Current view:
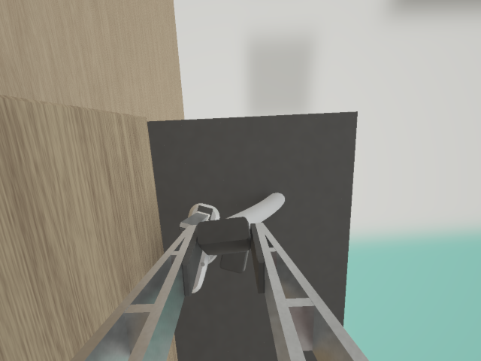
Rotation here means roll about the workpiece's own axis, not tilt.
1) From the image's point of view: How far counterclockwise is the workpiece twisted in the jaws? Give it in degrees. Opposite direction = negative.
4
